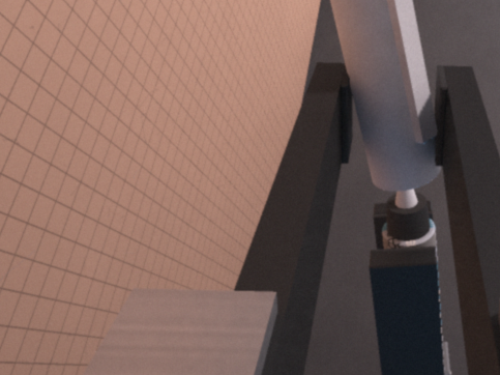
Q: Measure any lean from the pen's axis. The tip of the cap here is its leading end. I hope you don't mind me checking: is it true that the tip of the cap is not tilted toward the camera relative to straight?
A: No

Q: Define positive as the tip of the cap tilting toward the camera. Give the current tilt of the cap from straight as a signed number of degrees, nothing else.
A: 4

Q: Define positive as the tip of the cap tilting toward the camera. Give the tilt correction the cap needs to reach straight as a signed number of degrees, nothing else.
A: -4

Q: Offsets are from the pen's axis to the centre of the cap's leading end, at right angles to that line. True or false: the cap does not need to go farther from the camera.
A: False

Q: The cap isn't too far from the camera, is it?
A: No, it isn't.

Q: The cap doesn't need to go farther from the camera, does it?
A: Yes, it does.

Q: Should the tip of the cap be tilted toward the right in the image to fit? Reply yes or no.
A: no

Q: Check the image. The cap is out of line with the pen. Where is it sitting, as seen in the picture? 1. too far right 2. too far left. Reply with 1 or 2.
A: 1

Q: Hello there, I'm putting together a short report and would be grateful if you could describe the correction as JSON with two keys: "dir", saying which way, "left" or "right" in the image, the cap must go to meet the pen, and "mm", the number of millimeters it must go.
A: {"dir": "left", "mm": 1}
